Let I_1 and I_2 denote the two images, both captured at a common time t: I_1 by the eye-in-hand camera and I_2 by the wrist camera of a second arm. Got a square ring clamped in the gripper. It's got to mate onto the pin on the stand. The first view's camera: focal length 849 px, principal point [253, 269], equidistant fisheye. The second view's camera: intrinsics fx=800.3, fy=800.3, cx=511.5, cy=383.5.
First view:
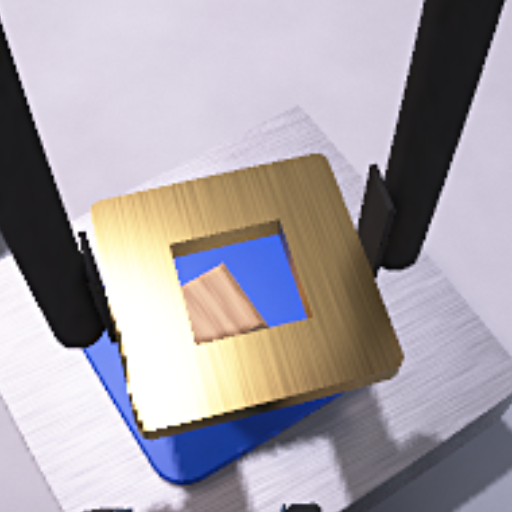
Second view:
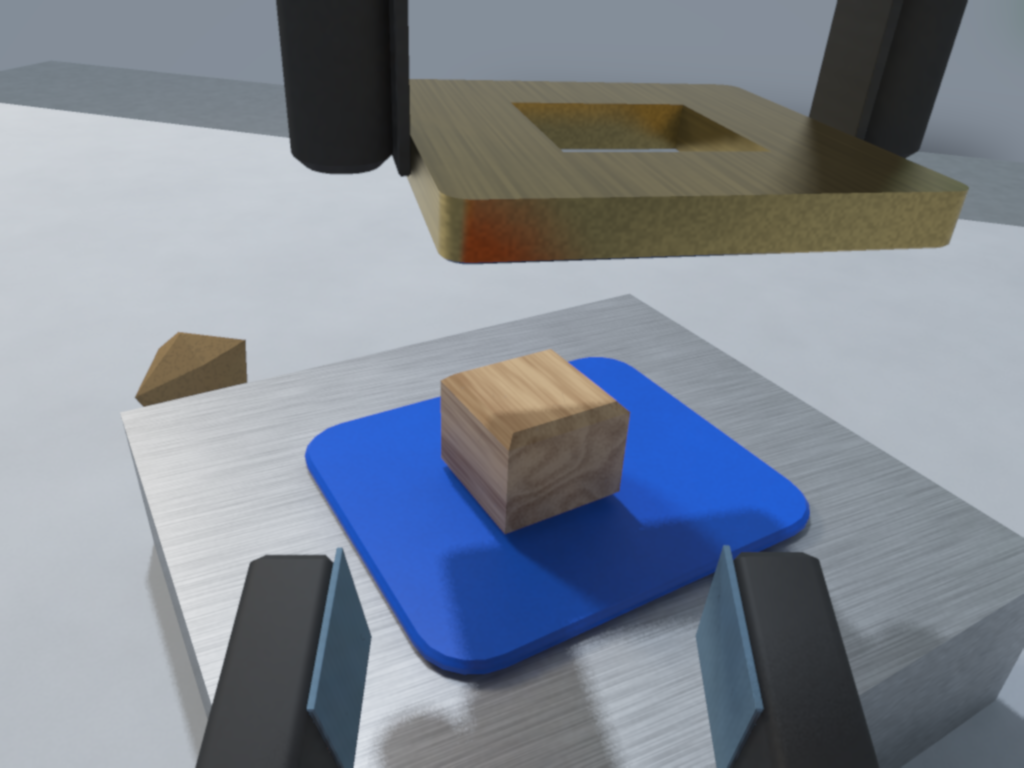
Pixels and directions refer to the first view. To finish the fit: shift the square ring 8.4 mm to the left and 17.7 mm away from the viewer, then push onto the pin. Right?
Not yet. Twist the square ring 17° anticlockwise, as seen from its top. Then make that move, and push it straight on.

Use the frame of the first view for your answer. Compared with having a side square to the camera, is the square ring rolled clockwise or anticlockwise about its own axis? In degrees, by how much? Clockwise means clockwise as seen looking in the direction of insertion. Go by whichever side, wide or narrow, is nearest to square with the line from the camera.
14° anticlockwise
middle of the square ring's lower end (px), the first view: [239, 293]
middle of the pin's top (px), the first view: [208, 313]
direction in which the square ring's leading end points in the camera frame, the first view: [-0.01, 0.49, 0.87]
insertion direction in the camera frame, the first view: [0.01, 0.48, 0.88]
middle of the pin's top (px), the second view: [533, 387]
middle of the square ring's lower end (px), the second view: [624, 174]
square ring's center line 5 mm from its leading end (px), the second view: [629, 137]
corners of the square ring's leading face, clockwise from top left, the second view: [383, 122], [725, 124], [960, 248], [442, 266]
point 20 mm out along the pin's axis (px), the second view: [539, 287]
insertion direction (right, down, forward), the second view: [-0.04, 0.85, 0.52]
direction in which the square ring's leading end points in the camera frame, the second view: [-0.06, 0.86, 0.51]
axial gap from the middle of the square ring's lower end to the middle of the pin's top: 44.8 mm
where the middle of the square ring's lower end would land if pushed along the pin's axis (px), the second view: [594, 443]
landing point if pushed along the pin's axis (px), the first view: [244, 366]
